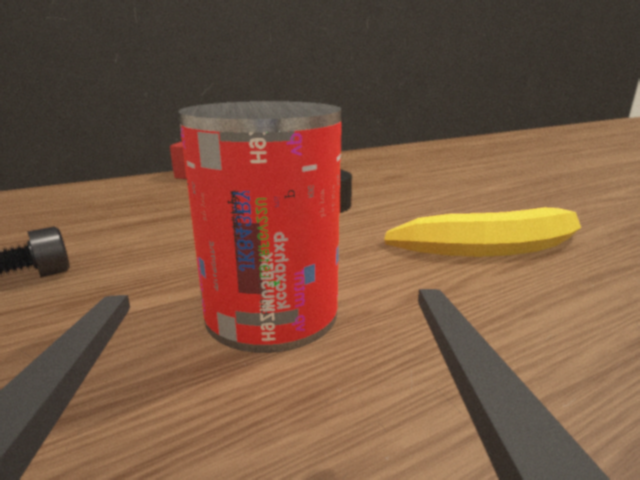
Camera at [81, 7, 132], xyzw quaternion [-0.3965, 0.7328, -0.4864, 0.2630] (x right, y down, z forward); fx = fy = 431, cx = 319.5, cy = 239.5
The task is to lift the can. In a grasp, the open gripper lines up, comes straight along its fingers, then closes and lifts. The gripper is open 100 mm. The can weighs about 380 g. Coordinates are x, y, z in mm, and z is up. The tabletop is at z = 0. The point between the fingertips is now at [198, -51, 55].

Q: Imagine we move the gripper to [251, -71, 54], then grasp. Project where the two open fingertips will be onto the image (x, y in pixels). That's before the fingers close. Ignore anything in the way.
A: [152, 239] and [368, 236]

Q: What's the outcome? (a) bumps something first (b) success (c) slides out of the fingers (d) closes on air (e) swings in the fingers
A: c

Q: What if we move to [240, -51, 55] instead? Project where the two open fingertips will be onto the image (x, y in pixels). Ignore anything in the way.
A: [108, 257] and [346, 253]

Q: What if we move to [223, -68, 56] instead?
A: [159, 259] and [404, 255]
